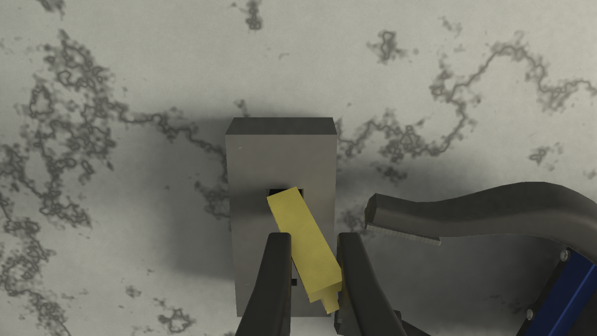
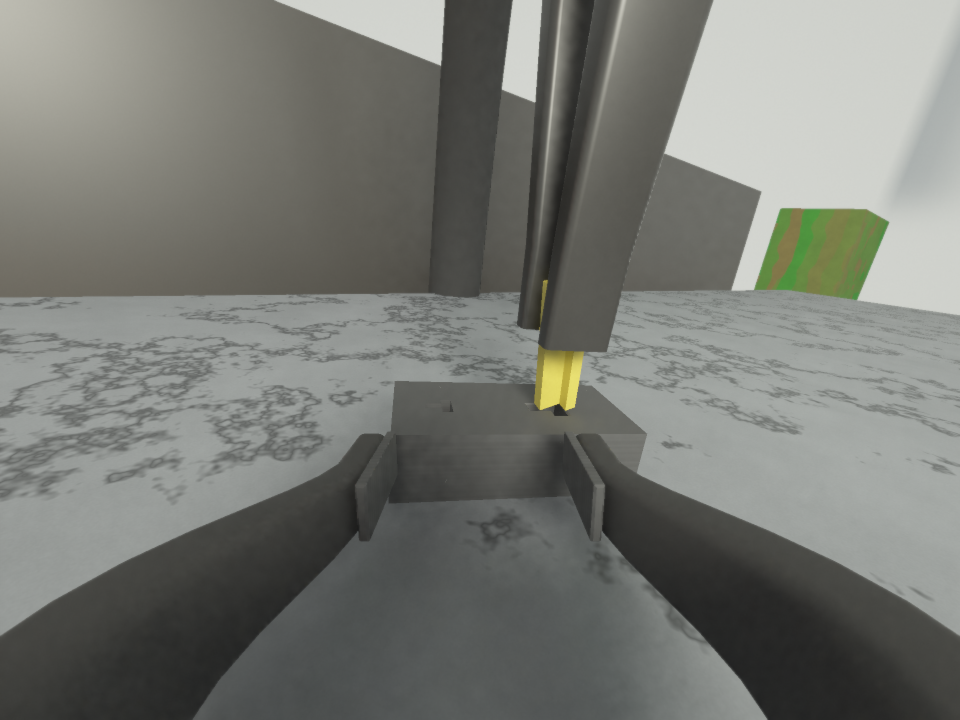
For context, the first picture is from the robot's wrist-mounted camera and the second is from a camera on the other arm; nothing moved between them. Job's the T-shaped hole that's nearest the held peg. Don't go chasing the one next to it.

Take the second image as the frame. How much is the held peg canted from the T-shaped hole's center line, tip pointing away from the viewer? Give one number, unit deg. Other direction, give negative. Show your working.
If it were straight, the held peg would be seen about 67° from end-on
It's seen about 46° from end-on
Its rear end leans 67 - 46 = 21° toward the viewer, so its tip points away from the viewer
So: 21

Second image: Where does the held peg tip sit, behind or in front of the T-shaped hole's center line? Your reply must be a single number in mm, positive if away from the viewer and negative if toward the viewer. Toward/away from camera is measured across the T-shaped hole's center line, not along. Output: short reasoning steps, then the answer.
The second image: tip at [551, 401], T-shaped hole at [545, 406]
The first image: tip at [284, 203], T-shaped hole at [284, 205]
Let g be the gap along the axis, d the offset away from the second image's camera, and s the offset to the right in the second image
s ≈ 1.6 mm
In the second image it looks 2.2 mm out along the axis: 0.91 g + 0.41 d = 2.2
In the first image it looks -0.1 mm across the axis (right is positive): -0.94 d + 0.34 s = -0.1
Solving: g = 2.1 mm, d = 0.7 mm
So: 0.7

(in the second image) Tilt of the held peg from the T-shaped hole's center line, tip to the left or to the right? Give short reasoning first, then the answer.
Tip at [551, 401]
20 mm back along its center line: [556, 356]
If it were straight, that would be at [560, 347]
The difference has a component of 2.8 px to the left
At about 3.11 px/mm, that's 2.8 / 3.11 = 0.9 mm
Its rear end leans asin(0.9 / 20) = 3° that way, so its tip points to the right
So: Right

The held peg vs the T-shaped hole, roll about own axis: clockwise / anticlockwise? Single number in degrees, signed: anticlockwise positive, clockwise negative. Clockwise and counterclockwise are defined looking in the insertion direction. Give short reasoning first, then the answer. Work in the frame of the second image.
Across its tip, its midline runs from [536, 406] to [565, 396]
Matched to the T-shaped hole, that would run from [535, 403] to [567, 399]
So it's rolled about 14° anticlockwise
So: 14
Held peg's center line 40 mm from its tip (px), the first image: [322, 281]
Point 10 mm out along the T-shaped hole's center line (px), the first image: [284, 217]
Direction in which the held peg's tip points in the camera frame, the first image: [-0.30, -0.52, 0.80]
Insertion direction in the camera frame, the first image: [0.00, -0.37, 0.93]
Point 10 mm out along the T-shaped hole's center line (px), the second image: [550, 380]
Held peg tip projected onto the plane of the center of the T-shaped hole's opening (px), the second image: [550, 406]
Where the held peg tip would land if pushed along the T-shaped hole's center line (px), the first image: [284, 201]

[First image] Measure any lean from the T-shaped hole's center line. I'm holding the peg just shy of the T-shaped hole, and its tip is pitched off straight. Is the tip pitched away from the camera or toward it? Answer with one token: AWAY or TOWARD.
TOWARD
